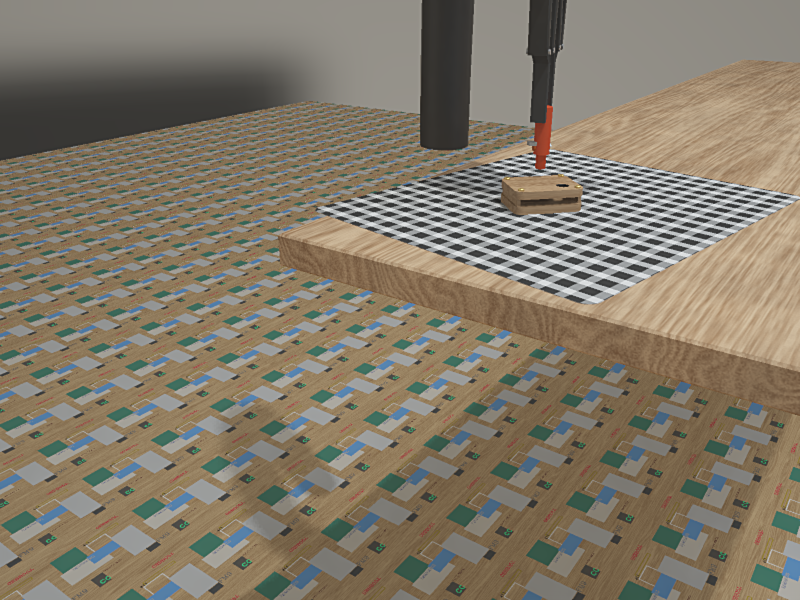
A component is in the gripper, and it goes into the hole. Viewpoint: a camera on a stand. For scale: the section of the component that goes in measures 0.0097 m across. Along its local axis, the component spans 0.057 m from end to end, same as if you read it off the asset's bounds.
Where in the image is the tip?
(540, 168)

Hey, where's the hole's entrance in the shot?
(562, 185)

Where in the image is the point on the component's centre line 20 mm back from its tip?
(541, 146)

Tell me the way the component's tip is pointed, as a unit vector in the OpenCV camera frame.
[0.01, 0.91, 0.41]

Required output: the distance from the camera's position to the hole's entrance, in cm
68.6 cm

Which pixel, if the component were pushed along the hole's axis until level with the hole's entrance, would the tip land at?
(539, 177)

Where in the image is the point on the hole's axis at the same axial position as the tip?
(563, 176)

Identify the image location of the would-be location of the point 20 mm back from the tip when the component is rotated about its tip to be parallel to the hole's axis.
(541, 146)

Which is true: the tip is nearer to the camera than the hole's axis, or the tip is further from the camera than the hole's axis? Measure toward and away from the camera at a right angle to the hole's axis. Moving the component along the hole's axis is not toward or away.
Further

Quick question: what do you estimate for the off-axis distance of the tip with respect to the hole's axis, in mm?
33.6
